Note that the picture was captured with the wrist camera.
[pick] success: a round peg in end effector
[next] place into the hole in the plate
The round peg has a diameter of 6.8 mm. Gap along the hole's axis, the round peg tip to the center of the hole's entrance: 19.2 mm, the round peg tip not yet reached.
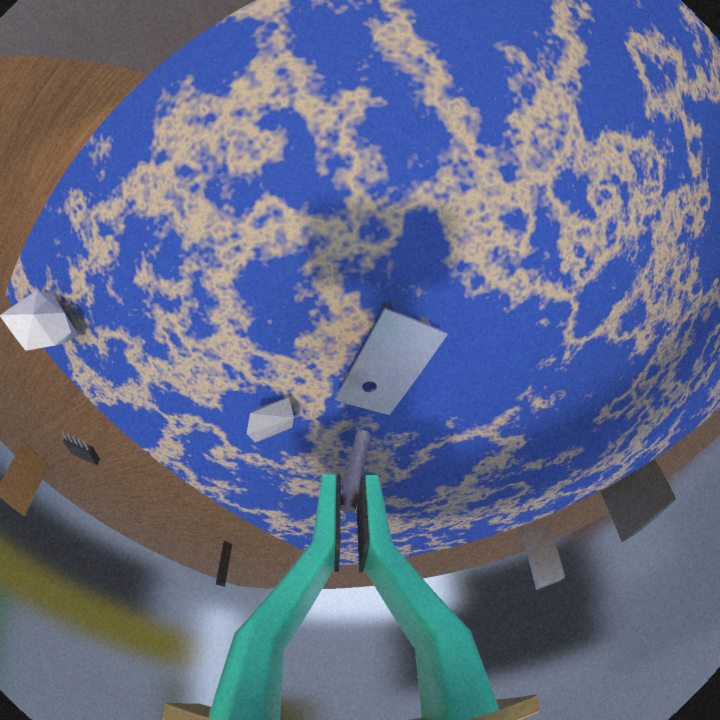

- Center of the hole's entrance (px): (369, 386)
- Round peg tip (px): (363, 434)
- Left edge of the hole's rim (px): (361, 387)
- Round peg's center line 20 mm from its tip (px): (355, 472)
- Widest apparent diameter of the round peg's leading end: 15 px
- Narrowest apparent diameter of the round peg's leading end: 9 px
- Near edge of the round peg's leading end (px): (363, 430)
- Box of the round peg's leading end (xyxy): [356, 430, 370, 439]
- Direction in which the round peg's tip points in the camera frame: [0.20, -0.59, 0.78]
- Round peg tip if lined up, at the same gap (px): (371, 417)
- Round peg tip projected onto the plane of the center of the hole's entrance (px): (361, 404)
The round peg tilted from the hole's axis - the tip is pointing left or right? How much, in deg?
12° right
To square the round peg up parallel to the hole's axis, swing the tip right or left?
Left
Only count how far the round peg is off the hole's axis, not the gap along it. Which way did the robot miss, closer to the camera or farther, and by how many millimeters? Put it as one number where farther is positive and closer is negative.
+11.5 mm
